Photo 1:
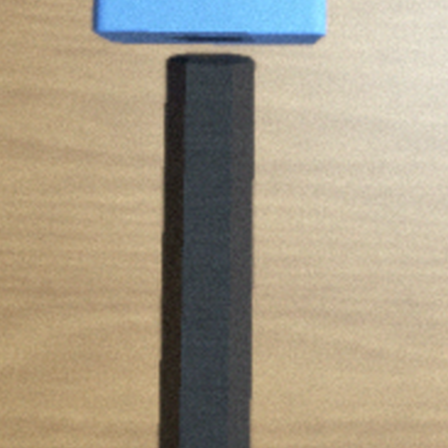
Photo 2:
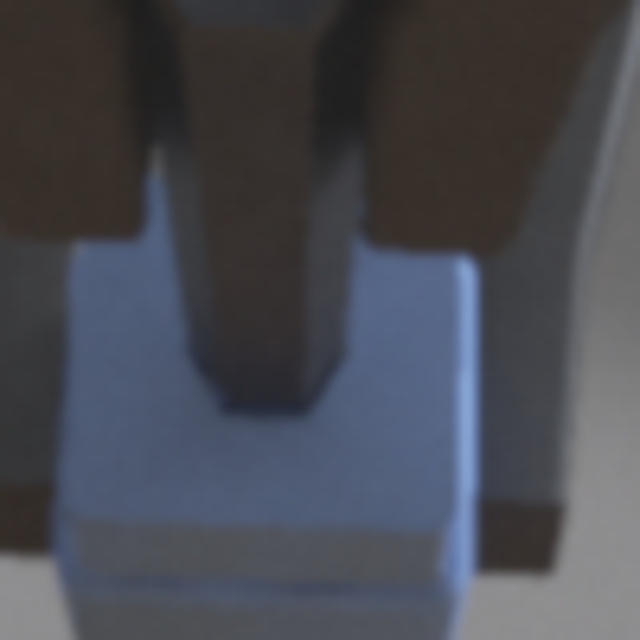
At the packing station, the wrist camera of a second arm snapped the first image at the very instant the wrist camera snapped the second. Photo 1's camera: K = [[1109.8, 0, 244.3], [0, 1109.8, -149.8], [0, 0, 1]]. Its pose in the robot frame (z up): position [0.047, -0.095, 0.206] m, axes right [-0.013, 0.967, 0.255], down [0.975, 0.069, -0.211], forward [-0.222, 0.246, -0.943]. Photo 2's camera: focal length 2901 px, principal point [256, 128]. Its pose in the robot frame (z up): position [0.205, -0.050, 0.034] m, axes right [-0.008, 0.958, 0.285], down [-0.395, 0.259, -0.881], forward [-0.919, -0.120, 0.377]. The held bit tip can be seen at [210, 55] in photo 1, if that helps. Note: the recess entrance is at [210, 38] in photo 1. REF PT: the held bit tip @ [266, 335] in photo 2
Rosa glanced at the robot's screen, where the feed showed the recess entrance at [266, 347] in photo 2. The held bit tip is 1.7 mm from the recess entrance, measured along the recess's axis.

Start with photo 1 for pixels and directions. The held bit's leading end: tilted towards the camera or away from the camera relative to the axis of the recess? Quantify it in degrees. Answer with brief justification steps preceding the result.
If it were straight, the held bit would be seen about 87° from end-on
It's seen about 95° from end-on
Its tail end leans 95 - 87 = 8° away from the camera, so its leading end points towards the camera
Final answer: towards, 8°
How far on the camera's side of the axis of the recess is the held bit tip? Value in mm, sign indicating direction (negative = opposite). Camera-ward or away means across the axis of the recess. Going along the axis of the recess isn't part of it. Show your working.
Photo 1: leading end at [210, 55], recess at [210, 38]
Photo 2: leading end at [266, 335], recess at [266, 347]
Let g be the gap along the axis, d the offset away from photo 1's camera, and s the offset to the right in photo 1
s ≈ 0.0 mm
In photo 1 it looks 1.7 mm out along the axis: 1.0 g + 0.06 d = 1.7
In photo 2 it looks 0.7 mm out along the axis: 0.33 g - 0.94 d - 0.07 s = 0.7
Solving: g = 1.7 mm, d = -0.1 mm
Final answer: 0.1
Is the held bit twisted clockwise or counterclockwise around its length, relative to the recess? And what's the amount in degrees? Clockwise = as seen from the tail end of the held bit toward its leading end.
0°
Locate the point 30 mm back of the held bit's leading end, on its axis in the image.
[206, 346]
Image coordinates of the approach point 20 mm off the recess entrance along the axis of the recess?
[207, 234]
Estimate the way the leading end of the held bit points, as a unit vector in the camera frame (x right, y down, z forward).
[0.01, -1.00, 0.10]
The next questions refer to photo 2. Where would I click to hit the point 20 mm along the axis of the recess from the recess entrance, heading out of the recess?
[265, 224]
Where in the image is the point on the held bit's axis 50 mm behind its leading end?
[257, 91]
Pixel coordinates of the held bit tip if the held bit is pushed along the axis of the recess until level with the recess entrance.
[266, 345]
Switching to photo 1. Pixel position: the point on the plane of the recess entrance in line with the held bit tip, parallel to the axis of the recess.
[210, 38]
